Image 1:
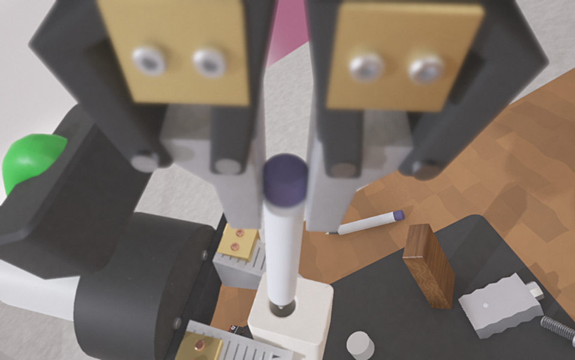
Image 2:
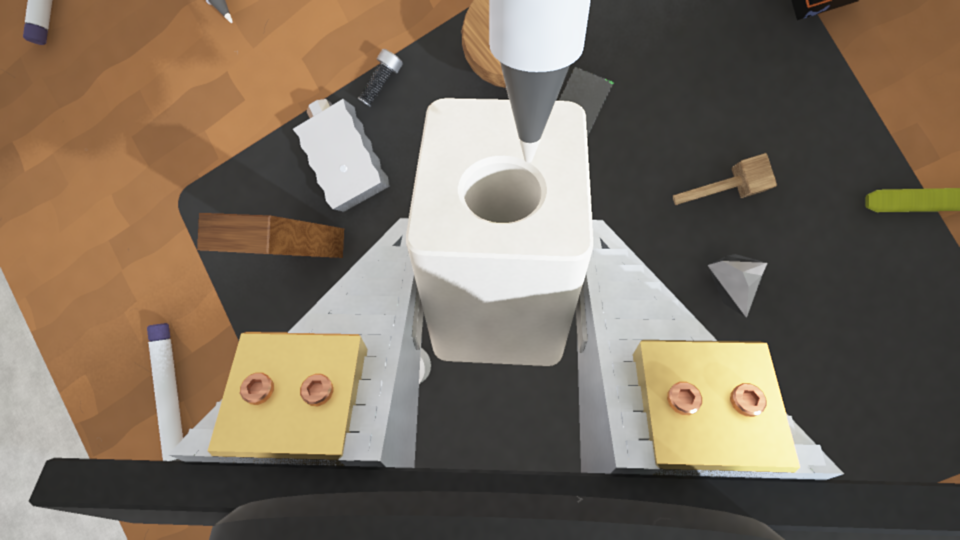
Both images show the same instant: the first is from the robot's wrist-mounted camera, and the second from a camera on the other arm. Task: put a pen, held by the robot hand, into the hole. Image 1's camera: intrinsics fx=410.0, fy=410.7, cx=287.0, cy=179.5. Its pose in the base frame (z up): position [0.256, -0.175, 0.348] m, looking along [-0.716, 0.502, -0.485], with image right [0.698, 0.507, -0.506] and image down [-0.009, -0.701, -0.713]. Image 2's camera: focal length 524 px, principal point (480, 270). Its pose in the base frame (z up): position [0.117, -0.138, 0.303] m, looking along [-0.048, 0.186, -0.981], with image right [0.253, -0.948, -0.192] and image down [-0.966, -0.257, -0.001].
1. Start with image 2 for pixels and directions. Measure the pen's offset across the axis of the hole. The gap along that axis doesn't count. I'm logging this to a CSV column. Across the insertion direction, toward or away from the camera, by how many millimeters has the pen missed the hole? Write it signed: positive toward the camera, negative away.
-1
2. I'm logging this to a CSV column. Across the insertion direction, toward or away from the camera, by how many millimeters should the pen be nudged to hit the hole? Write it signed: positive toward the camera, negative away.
1
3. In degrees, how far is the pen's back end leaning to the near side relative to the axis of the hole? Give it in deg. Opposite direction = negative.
-4.2
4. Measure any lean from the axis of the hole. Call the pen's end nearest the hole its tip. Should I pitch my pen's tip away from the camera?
Yes.
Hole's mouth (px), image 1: (282, 303)
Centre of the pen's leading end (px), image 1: (281, 307)
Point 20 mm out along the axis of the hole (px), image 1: (279, 284)
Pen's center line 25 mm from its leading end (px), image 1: (282, 284)
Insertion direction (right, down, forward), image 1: [0.05, 0.60, 0.80]
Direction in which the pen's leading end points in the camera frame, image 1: [-0.02, 0.59, 0.81]
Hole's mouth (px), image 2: (502, 188)
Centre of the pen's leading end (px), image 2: (528, 159)
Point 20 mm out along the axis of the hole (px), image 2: (504, 79)
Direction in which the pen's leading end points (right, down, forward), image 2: [0.02, 0.58, 0.81]
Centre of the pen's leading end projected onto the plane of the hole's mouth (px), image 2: (526, 185)
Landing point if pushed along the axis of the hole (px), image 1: (282, 311)
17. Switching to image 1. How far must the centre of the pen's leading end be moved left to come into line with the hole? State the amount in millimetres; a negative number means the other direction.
-1
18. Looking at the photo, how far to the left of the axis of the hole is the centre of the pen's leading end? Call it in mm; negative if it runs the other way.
1
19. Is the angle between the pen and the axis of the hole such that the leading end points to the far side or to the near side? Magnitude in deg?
1.7° to the far side
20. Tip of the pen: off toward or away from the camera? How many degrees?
Away, 1.7°
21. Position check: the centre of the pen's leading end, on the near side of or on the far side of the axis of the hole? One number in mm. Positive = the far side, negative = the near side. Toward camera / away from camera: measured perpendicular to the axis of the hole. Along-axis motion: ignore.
-4
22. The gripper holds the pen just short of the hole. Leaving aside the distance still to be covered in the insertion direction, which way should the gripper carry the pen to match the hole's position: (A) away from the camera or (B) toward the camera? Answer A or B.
A
